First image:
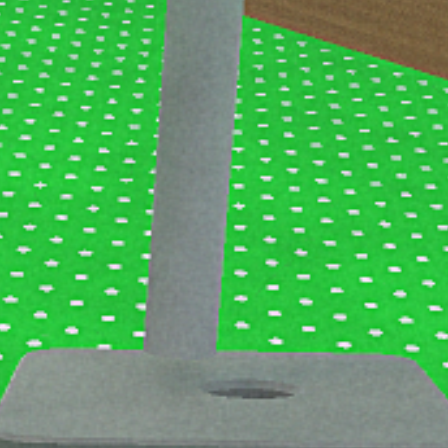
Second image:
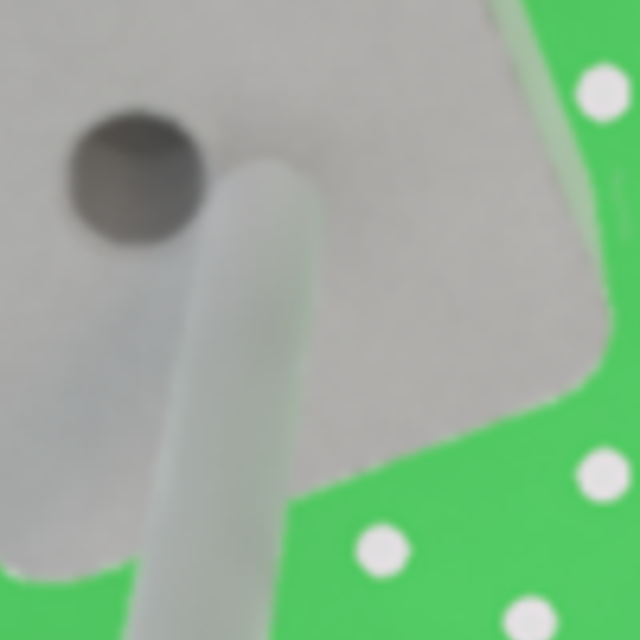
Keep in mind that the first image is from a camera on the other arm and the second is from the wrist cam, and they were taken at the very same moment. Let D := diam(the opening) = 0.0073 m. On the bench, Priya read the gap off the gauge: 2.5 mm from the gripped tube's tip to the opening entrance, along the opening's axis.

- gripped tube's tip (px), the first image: (179, 351)
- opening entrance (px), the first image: (251, 388)
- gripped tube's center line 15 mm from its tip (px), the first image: (192, 171)
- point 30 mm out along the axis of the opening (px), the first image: (262, 11)
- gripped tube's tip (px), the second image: (267, 217)
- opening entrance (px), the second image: (136, 185)
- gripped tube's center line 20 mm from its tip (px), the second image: (239, 382)
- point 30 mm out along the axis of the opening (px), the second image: (121, 448)
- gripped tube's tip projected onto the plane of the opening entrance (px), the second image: (266, 197)
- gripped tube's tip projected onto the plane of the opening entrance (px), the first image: (178, 380)
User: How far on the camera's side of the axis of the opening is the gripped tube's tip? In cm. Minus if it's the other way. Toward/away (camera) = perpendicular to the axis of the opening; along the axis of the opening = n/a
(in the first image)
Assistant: -0.3
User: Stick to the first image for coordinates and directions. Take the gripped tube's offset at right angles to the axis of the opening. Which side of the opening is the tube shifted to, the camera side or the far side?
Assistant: The far side, 3 mm.
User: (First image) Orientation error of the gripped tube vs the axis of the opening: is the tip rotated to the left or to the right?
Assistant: left
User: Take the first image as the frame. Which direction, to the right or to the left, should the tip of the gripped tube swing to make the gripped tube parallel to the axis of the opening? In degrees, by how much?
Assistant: 3° right
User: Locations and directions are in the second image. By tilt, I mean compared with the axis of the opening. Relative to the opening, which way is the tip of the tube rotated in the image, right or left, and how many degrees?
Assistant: Right, 4 degrees
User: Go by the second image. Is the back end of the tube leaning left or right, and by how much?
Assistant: Left, 4°
